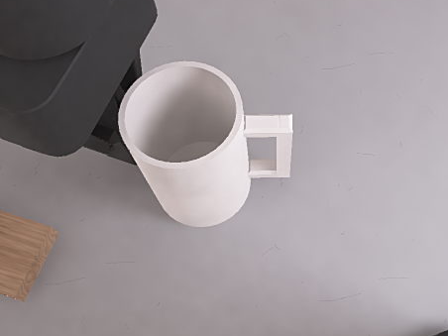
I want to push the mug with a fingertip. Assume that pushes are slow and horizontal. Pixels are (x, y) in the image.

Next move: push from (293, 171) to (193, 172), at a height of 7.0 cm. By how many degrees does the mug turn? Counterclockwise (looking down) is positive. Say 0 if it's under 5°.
-31
